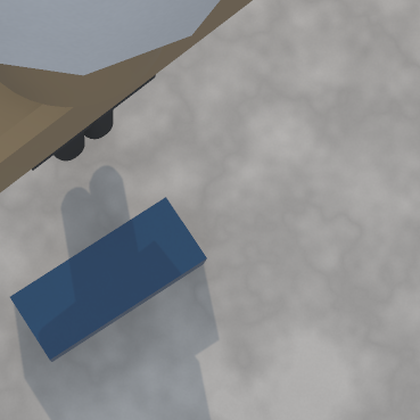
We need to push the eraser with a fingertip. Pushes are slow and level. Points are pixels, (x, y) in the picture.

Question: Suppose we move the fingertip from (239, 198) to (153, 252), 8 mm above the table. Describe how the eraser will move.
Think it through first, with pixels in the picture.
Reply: In the picture, it goes mostly left.
The center of mass is at (108, 280).
The push's line passes through the center of mass.
Pushing left, through the center of mass, slides it with almost no turn.
Answer: It slides along with almost no turn.
